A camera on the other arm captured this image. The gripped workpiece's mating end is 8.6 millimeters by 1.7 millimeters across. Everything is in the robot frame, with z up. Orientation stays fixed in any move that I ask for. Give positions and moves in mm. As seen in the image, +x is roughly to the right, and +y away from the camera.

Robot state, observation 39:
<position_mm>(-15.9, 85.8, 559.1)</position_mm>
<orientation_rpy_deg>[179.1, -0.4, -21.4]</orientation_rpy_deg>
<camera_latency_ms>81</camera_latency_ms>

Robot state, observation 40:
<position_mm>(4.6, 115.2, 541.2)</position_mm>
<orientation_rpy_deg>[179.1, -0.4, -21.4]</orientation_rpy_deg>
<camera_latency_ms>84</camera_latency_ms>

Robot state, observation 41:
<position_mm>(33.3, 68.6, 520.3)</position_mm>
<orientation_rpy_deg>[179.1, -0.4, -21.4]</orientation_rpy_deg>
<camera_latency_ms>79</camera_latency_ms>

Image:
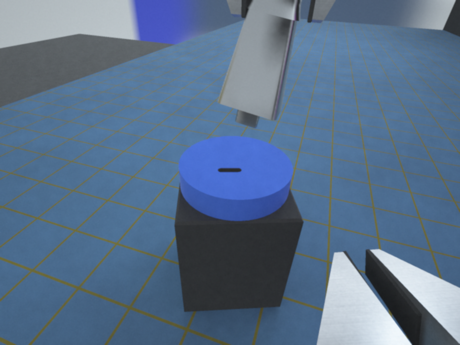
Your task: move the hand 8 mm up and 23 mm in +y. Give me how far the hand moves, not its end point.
(0.0, 23.0, 8.0)
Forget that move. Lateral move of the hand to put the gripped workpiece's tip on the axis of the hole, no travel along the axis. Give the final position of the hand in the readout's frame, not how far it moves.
(28.1, 68.4, 520.3)
